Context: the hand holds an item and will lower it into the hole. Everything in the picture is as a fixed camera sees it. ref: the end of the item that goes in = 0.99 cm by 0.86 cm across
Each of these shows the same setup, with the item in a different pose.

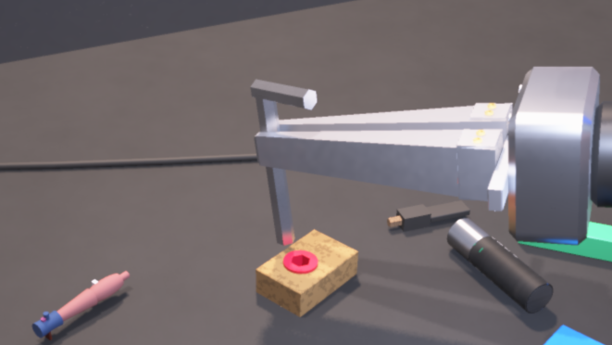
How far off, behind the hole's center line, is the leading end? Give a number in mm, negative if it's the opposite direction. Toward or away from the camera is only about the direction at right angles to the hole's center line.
+13
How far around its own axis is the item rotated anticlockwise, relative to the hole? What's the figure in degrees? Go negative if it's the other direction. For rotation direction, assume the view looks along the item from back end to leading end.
-2
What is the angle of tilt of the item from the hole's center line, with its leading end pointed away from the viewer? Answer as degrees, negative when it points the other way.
-7
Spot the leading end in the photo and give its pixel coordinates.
[286, 241]
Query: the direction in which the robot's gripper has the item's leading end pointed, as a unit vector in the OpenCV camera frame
[0.12, 0.88, 0.46]

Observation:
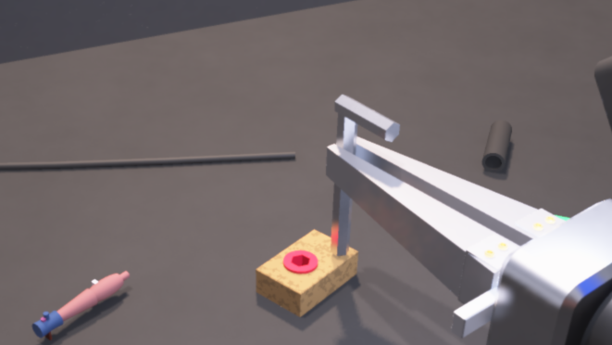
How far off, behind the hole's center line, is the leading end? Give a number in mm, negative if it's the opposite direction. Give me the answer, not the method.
+9
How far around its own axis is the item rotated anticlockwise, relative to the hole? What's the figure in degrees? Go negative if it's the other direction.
-11
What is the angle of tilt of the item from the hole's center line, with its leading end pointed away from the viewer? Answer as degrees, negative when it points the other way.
0
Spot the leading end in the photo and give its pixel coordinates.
[339, 251]
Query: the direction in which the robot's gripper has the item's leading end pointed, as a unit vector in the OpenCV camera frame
[-0.02, 0.82, 0.57]

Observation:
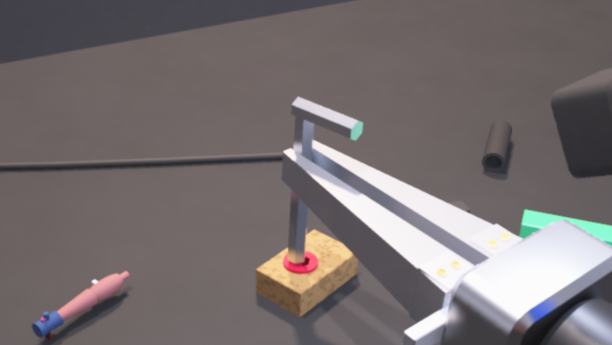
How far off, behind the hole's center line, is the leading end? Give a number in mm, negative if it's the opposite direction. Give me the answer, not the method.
-1
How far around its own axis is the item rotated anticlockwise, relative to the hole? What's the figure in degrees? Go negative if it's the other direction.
0
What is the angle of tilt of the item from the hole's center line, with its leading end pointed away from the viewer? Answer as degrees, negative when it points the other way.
-2
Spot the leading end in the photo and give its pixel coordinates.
[296, 259]
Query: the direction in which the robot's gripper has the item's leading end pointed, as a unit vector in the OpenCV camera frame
[-0.05, 0.84, 0.54]
